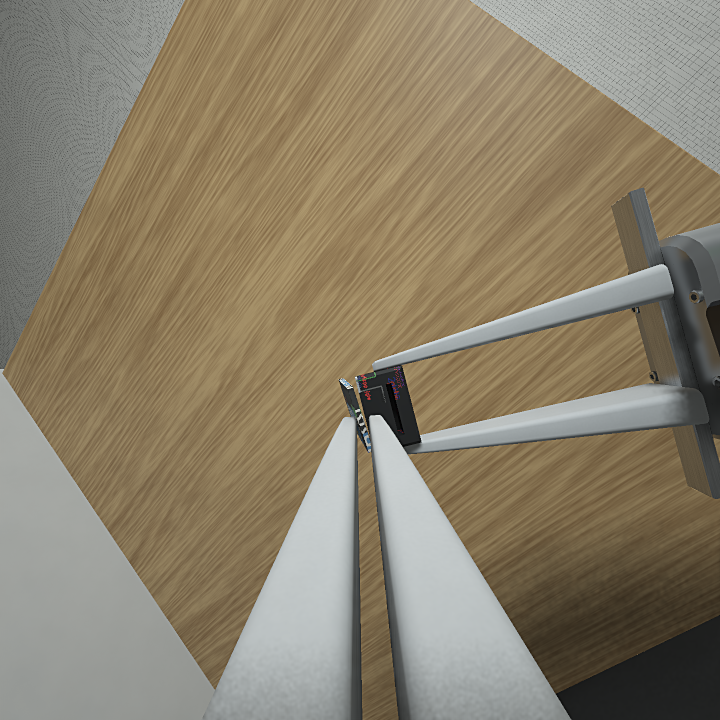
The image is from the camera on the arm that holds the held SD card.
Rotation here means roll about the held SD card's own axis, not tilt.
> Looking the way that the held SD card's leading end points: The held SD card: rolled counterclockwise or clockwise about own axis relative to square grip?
Counterclockwise
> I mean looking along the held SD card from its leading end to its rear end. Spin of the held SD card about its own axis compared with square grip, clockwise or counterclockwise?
Clockwise
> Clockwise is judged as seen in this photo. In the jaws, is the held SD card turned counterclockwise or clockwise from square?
Counterclockwise
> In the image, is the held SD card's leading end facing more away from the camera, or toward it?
Away
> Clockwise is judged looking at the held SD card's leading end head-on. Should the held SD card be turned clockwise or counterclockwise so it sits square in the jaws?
Counterclockwise
